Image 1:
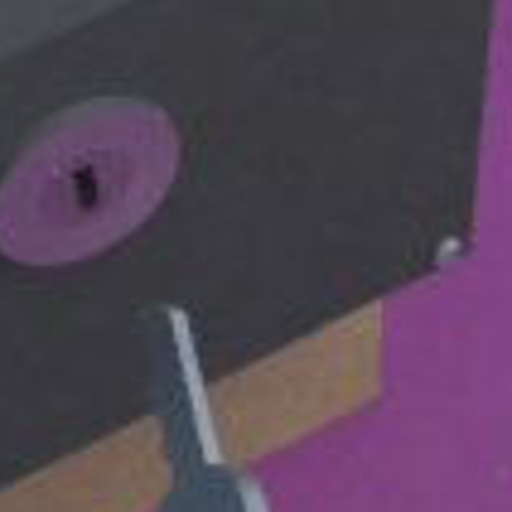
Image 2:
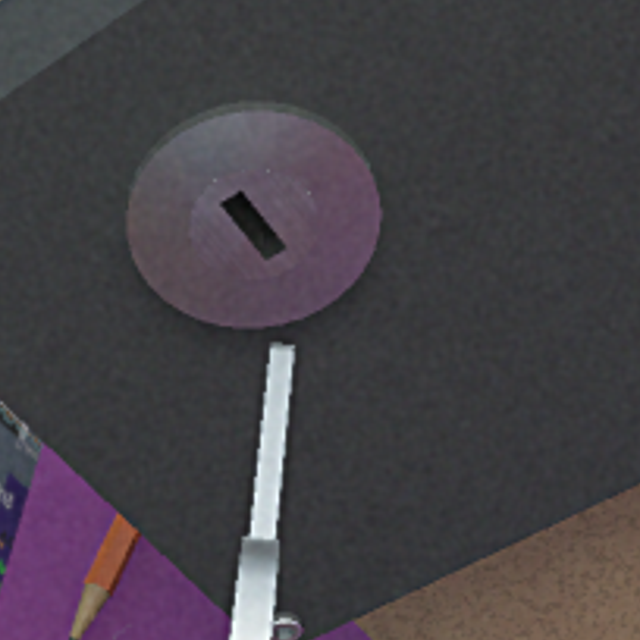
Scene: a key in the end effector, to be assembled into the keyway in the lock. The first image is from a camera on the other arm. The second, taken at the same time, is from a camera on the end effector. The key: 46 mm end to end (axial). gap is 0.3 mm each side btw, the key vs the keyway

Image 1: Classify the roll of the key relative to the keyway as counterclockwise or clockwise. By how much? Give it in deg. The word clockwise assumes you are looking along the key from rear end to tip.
36° clockwise

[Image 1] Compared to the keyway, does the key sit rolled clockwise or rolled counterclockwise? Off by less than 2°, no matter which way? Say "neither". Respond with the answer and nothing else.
Clockwise

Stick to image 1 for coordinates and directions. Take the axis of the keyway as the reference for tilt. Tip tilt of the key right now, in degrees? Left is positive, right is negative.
-18°

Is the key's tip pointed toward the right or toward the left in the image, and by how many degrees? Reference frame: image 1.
Toward the right, 18°

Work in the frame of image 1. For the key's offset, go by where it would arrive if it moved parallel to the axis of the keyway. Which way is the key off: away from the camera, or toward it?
away

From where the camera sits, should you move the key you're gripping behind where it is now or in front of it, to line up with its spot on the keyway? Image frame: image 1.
In front

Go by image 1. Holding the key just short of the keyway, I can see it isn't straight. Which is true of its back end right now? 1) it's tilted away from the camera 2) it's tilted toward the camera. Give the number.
1

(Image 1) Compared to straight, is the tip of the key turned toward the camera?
Yes
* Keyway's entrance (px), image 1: (86, 188)
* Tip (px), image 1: (154, 307)
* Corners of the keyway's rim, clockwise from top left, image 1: (72, 171), (92, 162), (100, 205), (80, 214)
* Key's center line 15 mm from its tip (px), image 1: (178, 407)
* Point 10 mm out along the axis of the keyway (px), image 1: (120, 240)
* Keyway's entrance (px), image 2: (253, 225)
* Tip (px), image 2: (282, 351)
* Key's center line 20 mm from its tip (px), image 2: (265, 515)
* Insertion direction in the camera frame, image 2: [-0.04, -0.66, 0.75]
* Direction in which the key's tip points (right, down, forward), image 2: [0.11, -0.84, 0.54]
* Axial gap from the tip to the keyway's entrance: 19.6 mm
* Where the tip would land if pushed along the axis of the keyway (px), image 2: (270, 248)
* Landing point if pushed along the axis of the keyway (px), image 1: (88, 205)

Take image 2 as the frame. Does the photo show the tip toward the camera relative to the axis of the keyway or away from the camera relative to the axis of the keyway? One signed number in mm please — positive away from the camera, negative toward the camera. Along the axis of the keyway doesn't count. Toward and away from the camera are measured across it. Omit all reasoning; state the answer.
3.3
